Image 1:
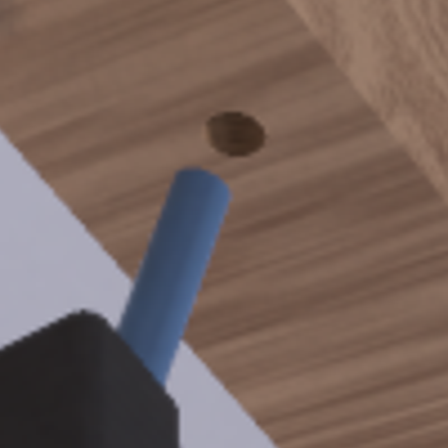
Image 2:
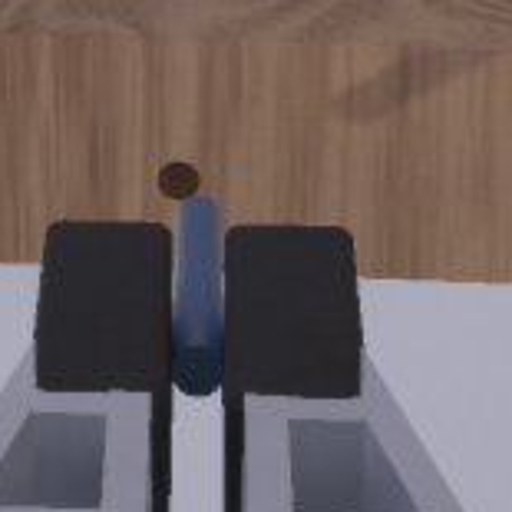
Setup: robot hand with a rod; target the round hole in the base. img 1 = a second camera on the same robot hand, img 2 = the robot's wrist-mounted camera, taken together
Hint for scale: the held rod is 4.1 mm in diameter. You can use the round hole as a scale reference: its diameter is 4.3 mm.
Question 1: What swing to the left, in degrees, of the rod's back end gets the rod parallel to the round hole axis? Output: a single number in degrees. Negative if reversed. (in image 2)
+1
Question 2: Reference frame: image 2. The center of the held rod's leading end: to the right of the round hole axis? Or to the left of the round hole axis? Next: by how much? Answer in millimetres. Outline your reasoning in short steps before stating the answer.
Tip at [198, 216], round hole at [178, 181]
Gap along the axis ≈ 6.8 mm
Pushed straight in, it lands at [201, 177]
Its miss has a component of 22.3 px to the right
Scale that way ≈ 10.06 px/mm
Offset = 22.3 / 10.06 = 2.2 mm
Answer: 2.2 mm right
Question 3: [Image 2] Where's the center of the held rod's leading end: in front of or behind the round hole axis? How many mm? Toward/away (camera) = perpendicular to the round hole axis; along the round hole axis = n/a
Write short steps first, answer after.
Image 2: tip at [198, 216], round hole at [178, 181]
Image 1: tip at [201, 188], round hole at [234, 134]
Let g be the gap along the axis, d the offset away from image 2's camera, and s the offset to the right in image 2
s ≈ 2.2 mm
In image 2 it looks 3.0 mm out along the axis: 0.52 g + 0.86 d - 0.01 s = 3.0
In image 1 it looks 3.8 mm out along the axis: 0.72 g - 0.38 d - 0.58 s = 3.8
Solving: g = 6.8 mm, d = -0.6 mm
Answer: 0.6 mm in front
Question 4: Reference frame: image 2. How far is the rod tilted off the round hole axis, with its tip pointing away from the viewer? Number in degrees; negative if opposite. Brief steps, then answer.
Tip at [198, 216]
30 mm back along its center line: [197, 362]
If it were straight, that would be at [183, 433]
The difference has a component of 66.9 px toward the viewer
At about 11.3 px/mm, that's 66.9 / 11.3 = 5.9 mm
Its back end leans asin(5.9 / 30) = 11° that way, so its tip points away from the viewer
Answer: +11
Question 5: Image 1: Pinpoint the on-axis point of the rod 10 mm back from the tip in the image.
[158, 308]
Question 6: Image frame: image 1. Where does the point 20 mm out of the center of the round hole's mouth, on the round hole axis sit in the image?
[206, 367]
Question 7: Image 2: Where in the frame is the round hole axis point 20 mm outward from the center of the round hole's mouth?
[167, 304]
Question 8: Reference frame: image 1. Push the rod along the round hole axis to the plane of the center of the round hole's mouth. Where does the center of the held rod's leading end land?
[211, 115]
